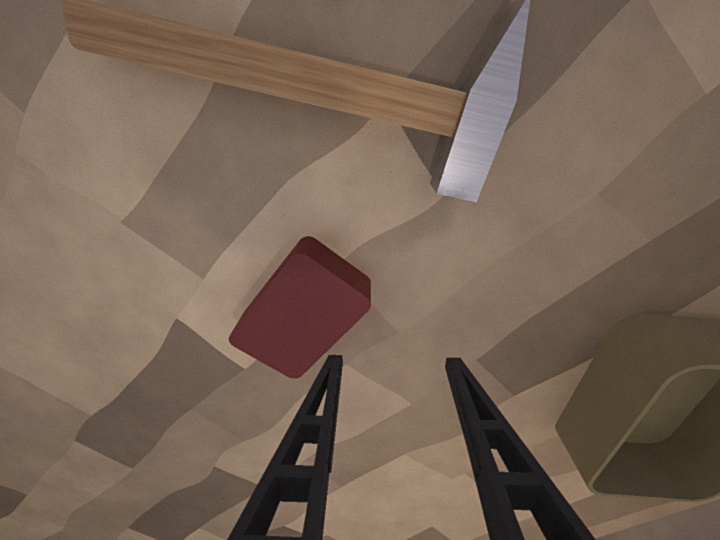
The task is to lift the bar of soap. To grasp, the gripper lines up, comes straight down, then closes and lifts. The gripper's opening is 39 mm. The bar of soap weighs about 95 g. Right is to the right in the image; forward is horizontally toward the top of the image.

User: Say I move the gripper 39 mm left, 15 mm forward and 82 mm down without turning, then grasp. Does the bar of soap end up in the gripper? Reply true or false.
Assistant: false

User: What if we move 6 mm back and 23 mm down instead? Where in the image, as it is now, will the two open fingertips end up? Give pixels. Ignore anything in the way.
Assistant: (347, 333) and (433, 335)

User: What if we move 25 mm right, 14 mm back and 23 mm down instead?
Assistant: (400, 347) and (485, 348)

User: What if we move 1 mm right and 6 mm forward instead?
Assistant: (345, 348) and (450, 351)

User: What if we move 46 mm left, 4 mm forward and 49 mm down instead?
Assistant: (260, 282) and (335, 283)

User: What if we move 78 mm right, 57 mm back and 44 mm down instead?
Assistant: (484, 380) and (552, 382)

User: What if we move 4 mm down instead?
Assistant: (343, 351) and (443, 354)

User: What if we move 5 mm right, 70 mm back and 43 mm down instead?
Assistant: (360, 394) and (424, 396)
